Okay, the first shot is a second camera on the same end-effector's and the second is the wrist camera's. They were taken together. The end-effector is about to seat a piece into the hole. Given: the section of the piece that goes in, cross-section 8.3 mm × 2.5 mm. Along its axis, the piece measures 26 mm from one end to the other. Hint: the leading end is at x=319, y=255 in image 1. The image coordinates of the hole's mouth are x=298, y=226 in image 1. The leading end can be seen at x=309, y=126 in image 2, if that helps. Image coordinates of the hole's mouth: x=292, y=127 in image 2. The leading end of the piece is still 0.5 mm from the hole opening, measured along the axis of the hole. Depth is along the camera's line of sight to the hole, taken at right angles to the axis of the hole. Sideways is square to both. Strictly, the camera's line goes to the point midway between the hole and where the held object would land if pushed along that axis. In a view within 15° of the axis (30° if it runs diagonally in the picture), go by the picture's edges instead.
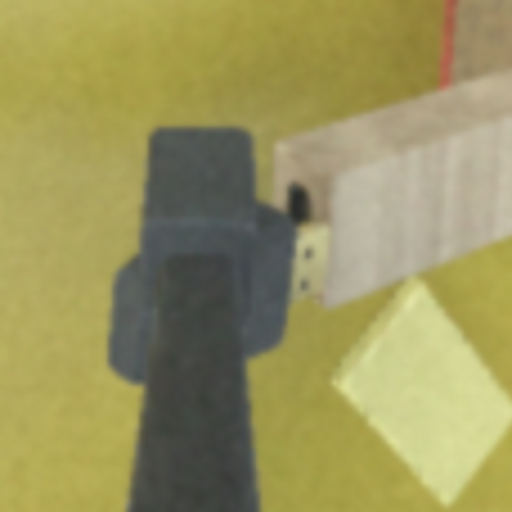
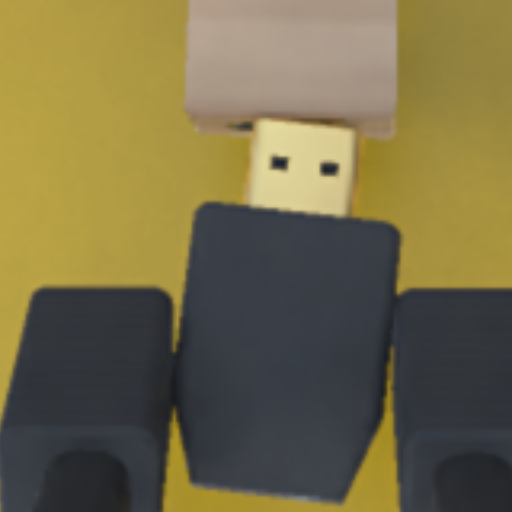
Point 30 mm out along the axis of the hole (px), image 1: x=57, y=312
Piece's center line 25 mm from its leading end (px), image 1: x=135, y=323
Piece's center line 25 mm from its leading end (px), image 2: x=269, y=473
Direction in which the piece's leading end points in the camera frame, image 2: [0.12, -0.93, 0.34]
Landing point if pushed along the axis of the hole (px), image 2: x=309, y=119
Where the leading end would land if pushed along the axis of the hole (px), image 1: x=323, y=254

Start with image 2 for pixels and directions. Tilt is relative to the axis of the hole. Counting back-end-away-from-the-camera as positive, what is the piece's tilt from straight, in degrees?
-5 degrees

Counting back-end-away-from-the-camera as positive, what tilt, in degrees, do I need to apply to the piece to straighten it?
5 degrees

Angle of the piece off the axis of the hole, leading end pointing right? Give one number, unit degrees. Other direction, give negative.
5

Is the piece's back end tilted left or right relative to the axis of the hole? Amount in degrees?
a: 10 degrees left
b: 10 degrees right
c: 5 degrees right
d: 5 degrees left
d

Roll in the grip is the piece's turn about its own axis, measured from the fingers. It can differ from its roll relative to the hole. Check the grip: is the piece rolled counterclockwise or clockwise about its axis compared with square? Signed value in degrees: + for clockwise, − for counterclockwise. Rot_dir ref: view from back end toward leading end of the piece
0

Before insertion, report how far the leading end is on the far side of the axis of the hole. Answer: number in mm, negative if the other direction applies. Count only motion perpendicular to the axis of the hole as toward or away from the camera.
-4
